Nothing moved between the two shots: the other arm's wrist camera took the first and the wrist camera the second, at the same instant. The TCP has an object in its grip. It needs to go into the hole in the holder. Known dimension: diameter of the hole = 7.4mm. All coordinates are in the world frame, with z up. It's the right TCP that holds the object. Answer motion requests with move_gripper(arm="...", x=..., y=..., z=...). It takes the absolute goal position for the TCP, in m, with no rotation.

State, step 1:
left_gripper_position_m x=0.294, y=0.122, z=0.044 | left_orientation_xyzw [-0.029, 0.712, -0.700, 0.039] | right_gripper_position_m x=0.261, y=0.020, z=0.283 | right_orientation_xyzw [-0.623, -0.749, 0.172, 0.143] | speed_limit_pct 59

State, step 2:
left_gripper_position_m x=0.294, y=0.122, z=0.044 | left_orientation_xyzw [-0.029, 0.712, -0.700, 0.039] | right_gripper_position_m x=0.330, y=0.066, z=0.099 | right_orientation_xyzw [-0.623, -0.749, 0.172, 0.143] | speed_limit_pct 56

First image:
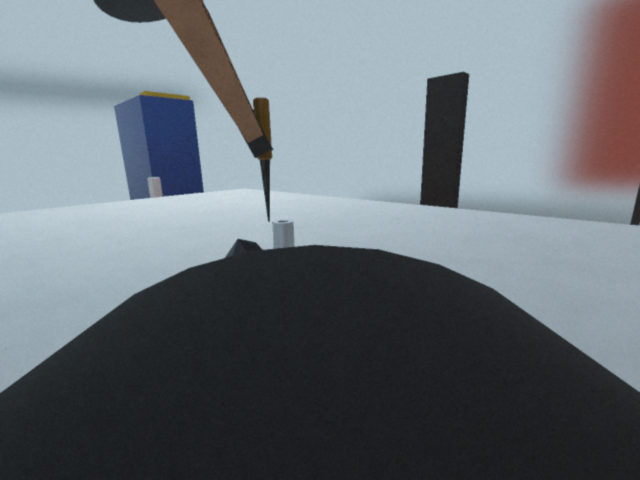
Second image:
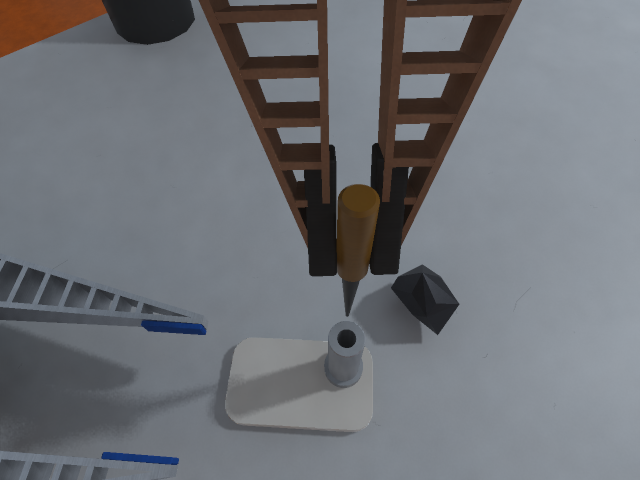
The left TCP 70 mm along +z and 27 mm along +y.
move_gripper(arm="left", x=0.294, y=0.149, z=0.114)
